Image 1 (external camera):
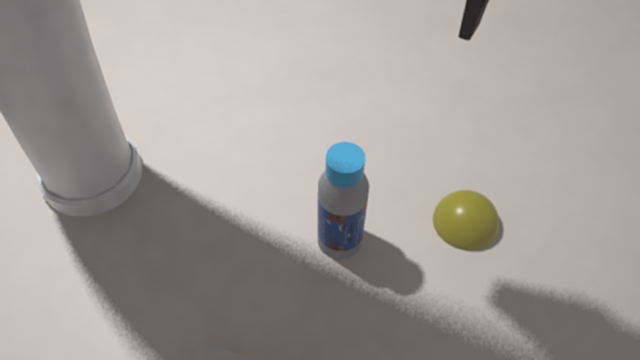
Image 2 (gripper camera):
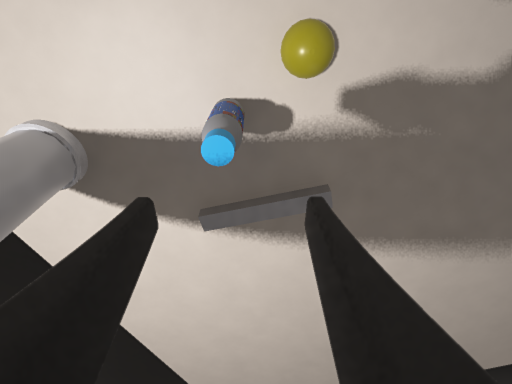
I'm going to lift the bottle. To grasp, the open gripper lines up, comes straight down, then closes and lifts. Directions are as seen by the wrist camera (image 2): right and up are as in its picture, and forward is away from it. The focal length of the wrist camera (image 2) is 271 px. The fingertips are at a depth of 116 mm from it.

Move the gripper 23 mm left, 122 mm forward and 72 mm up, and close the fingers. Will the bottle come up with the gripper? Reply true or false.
false

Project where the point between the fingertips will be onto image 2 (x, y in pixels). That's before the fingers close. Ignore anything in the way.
[218, 119]

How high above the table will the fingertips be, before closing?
92 mm

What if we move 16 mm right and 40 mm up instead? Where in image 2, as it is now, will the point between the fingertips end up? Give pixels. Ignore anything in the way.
[269, 119]

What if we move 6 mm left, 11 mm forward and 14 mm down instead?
[220, 241]

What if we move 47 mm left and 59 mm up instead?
[120, 74]

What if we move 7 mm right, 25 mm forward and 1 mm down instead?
[249, 211]
